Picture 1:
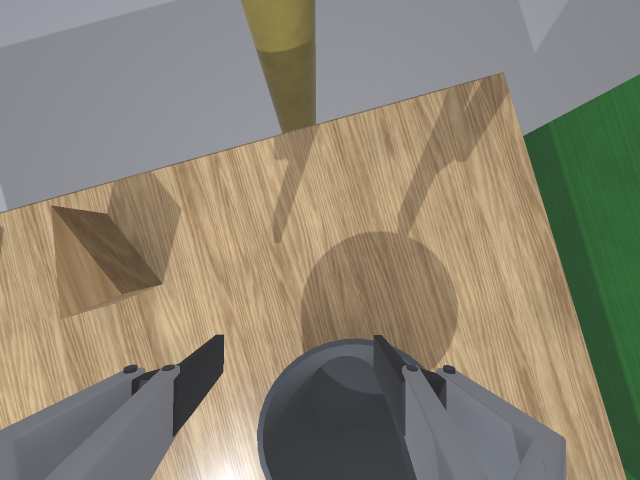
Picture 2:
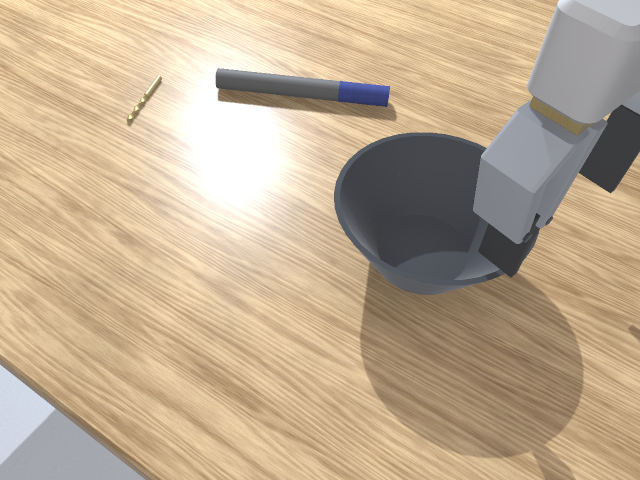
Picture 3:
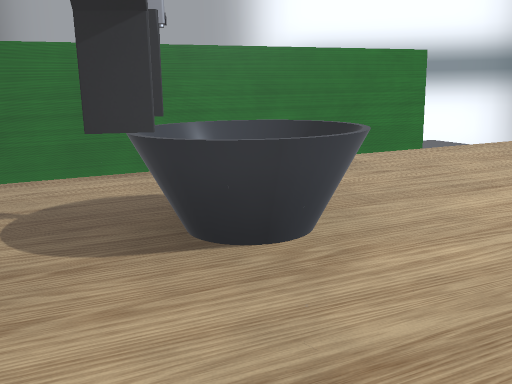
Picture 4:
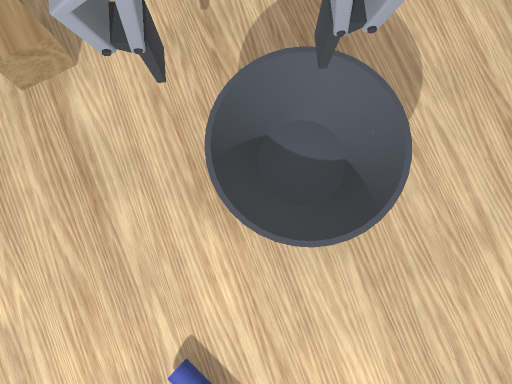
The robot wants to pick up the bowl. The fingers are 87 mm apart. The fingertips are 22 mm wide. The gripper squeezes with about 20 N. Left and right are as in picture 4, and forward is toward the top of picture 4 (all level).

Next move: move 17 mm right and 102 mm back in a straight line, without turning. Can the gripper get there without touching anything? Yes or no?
Yes
